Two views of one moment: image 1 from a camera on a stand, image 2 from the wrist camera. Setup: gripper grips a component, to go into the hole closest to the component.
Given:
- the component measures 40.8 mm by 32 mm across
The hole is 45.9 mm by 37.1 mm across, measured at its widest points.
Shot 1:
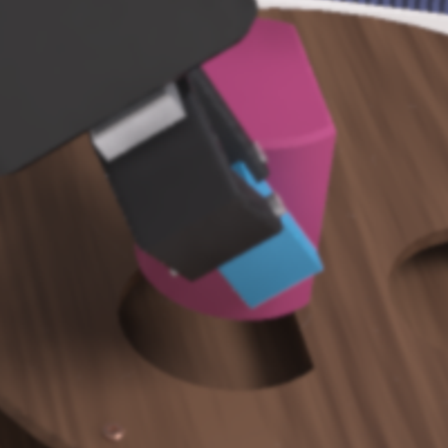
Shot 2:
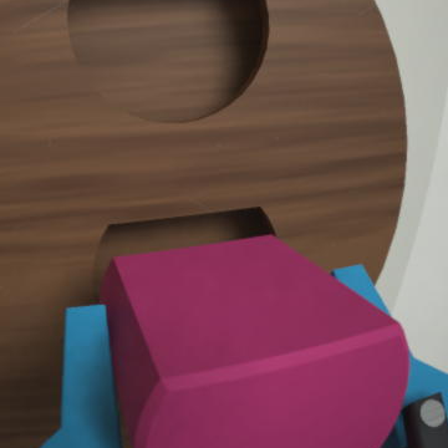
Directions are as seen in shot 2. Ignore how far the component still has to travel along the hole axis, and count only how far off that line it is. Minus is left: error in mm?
-2 mm
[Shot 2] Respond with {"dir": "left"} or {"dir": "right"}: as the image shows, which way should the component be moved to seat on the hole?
{"dir": "right"}
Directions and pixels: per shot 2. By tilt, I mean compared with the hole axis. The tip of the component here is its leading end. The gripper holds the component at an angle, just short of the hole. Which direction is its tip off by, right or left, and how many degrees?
Left, 1.9 degrees
